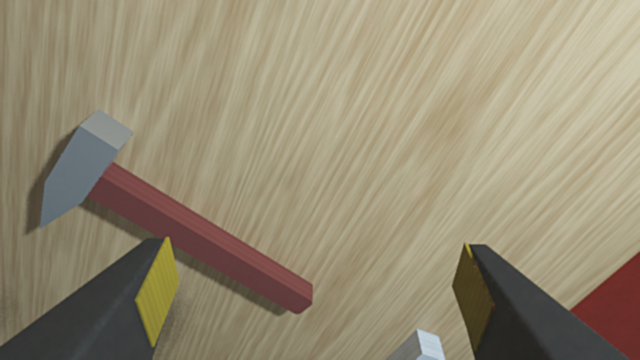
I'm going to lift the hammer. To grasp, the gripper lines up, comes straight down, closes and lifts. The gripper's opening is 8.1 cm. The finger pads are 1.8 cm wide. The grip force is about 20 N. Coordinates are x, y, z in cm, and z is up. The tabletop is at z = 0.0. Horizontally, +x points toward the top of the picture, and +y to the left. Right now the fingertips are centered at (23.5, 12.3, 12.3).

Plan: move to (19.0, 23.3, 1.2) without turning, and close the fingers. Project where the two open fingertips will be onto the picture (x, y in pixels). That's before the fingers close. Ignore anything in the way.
(61, 178) and (200, 181)

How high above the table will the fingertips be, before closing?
1.2 cm

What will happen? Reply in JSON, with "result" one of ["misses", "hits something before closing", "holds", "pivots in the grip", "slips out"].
{"result": "hits something before closing"}

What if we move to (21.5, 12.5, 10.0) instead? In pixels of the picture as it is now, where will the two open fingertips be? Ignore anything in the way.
(201, 254) and (426, 258)

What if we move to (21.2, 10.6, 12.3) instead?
(243, 313) and (497, 317)

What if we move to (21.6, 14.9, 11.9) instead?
(110, 294) and (362, 298)

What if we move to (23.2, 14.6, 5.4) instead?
(173, 150) and (358, 154)
